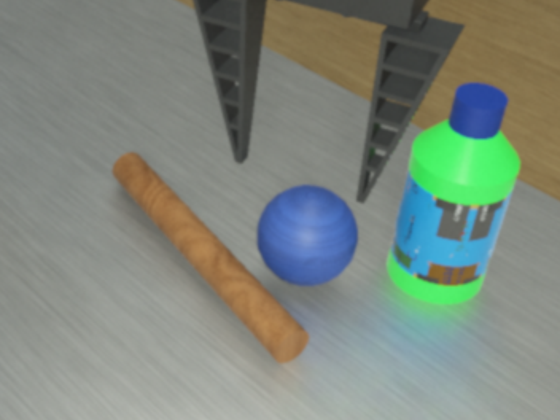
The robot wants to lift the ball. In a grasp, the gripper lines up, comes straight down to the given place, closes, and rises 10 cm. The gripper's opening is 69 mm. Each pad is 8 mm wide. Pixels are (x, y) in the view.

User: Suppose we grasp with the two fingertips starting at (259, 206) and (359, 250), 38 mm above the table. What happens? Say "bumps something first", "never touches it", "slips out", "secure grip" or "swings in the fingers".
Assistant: secure grip
